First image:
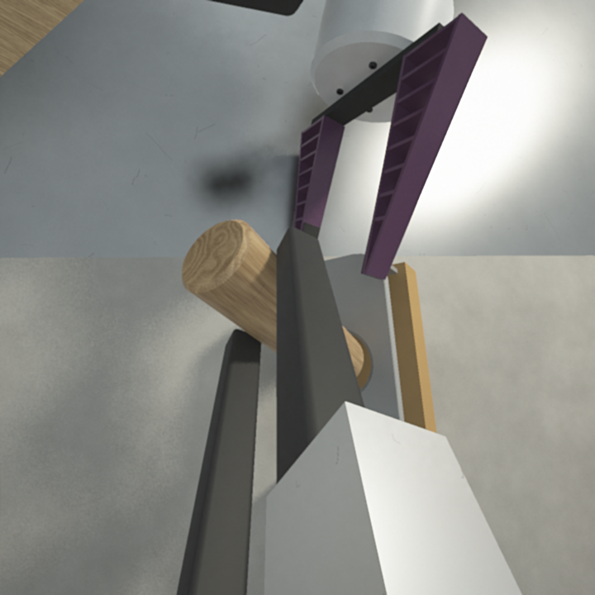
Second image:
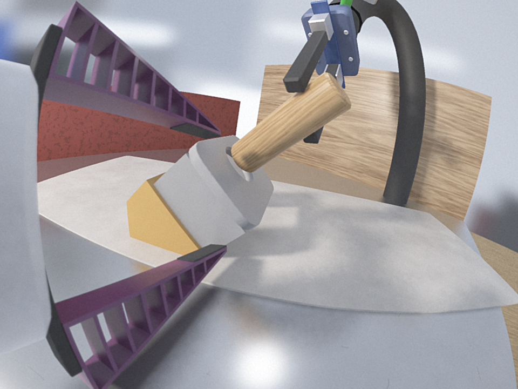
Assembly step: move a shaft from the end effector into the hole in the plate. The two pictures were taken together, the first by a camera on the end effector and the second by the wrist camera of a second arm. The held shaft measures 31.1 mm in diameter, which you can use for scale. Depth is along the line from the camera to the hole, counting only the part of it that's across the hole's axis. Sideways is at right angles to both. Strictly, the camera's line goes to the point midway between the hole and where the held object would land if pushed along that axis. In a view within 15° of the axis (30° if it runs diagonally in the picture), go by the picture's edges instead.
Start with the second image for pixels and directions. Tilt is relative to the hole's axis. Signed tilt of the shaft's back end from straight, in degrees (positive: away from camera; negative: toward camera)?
-22°
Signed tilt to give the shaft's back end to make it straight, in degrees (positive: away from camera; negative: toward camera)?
+22°
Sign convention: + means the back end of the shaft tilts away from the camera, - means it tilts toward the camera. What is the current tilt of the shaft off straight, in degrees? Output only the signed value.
-22
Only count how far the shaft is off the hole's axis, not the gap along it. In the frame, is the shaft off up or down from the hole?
up
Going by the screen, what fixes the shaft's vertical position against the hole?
Bring it lower
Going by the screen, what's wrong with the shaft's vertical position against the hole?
It's high
